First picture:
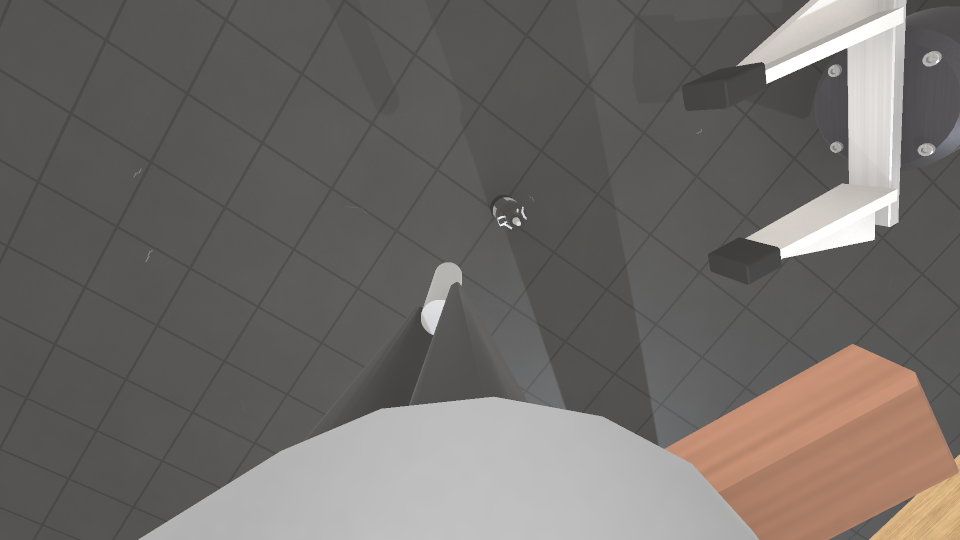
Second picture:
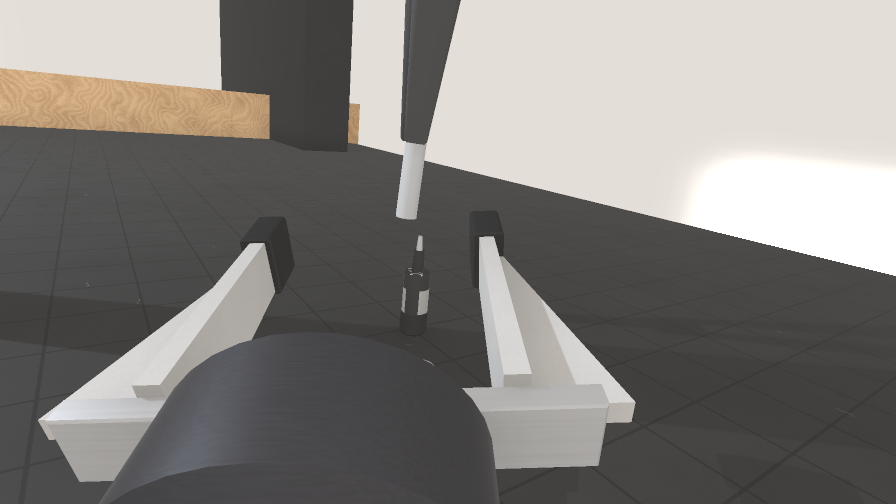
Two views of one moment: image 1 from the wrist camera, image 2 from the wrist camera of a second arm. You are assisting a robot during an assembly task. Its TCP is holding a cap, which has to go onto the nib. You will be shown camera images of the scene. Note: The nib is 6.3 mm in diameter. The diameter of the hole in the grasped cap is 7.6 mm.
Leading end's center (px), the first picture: (448, 275)
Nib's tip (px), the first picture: (518, 223)
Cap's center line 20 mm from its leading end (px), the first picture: (445, 288)
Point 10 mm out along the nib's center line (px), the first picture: (522, 227)
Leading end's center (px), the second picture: (405, 217)
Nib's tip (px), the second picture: (420, 236)
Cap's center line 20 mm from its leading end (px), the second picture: (410, 181)
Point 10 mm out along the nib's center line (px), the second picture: (422, 216)
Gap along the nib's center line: 1.2 mm
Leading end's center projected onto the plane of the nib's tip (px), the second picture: (405, 219)
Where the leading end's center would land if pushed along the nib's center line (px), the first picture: (448, 274)

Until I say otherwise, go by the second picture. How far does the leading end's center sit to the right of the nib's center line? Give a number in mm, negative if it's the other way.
-8.2

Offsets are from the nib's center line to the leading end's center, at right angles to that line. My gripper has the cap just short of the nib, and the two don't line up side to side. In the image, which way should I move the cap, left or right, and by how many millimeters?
Right, 8.2 mm

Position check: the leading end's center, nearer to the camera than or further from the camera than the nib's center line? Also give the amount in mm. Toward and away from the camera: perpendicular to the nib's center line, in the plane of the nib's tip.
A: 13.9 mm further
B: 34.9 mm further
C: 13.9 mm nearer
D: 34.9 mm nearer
B

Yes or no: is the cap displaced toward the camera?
No

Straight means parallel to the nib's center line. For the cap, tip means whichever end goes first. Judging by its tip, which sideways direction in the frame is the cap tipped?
Left

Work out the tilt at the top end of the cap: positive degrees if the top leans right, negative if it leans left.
+3°

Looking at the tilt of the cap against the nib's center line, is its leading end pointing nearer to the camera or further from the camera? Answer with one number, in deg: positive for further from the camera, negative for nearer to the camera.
-2
